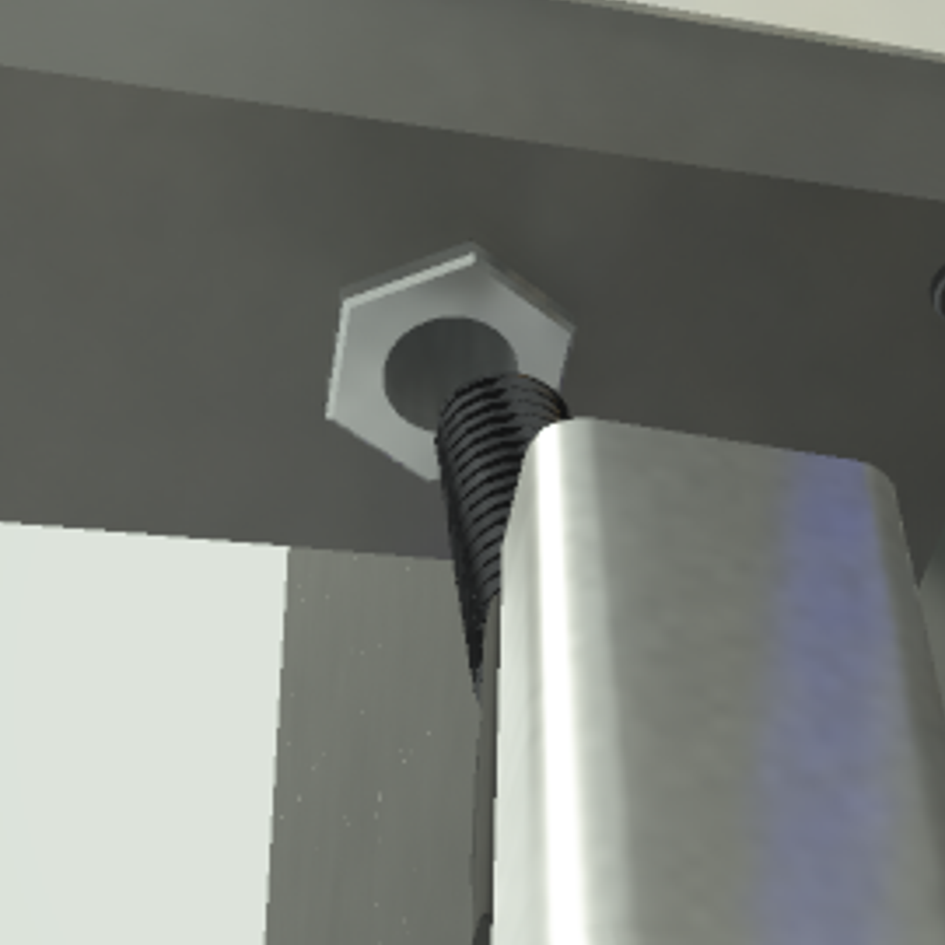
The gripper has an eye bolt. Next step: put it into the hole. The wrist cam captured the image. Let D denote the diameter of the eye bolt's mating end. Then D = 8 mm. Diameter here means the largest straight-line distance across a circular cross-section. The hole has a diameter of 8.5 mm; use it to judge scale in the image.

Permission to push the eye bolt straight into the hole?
Not yet. Shift the eye bolt 2.4 mm left and 2.6 mm away from the camera. Then slide it straight in.
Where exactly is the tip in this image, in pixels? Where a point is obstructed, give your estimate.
[501, 427]
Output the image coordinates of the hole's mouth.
[451, 376]
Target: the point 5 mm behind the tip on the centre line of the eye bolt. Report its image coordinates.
[512, 477]
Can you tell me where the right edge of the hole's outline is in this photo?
[518, 364]
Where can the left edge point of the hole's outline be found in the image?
[384, 388]
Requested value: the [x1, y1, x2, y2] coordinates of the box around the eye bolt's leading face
[435, 370, 567, 482]
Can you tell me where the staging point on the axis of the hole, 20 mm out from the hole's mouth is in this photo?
[485, 573]
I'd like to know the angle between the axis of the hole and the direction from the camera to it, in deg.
32.4
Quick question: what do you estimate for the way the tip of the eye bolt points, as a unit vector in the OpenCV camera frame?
[-0.15, -0.66, 0.73]
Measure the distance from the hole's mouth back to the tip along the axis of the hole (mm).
10.3
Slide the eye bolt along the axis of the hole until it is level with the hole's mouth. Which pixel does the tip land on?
[482, 333]
